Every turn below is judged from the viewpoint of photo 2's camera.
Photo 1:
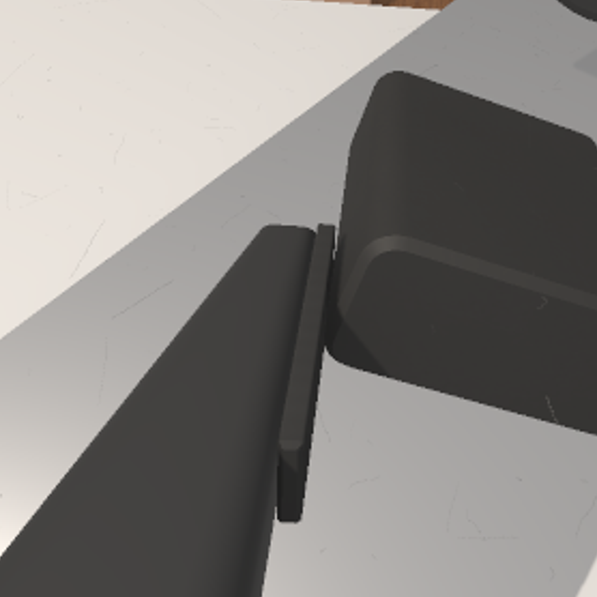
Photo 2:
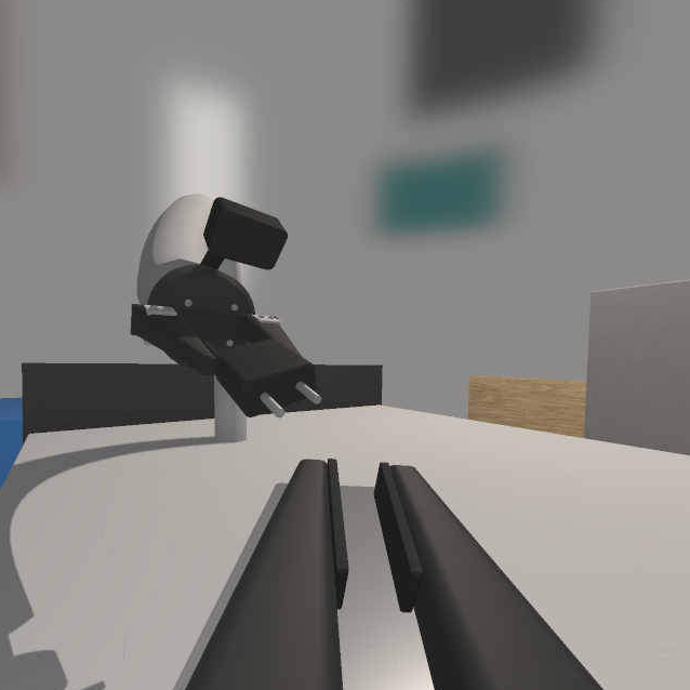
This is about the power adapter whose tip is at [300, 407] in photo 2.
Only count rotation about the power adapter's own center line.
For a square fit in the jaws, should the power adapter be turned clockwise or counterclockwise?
Clockwise
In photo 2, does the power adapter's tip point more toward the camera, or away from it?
Toward
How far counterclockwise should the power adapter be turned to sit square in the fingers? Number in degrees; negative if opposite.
-16
